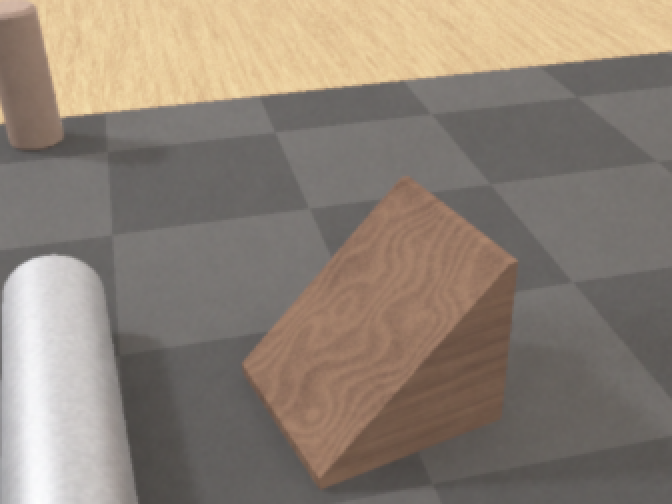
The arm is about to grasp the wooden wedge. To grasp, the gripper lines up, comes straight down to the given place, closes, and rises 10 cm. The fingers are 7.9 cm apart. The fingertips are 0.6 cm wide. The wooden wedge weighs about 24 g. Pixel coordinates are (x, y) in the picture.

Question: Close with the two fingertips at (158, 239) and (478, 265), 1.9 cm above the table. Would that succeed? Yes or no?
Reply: No
